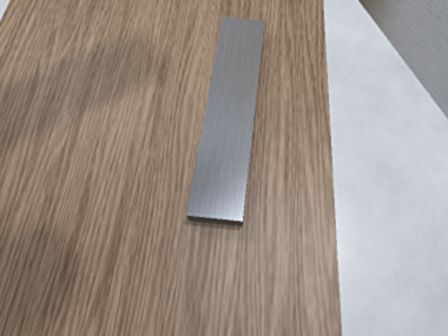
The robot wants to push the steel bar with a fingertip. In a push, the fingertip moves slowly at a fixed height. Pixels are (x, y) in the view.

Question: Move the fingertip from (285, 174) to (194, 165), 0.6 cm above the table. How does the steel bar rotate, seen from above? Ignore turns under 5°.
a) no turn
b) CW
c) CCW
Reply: b
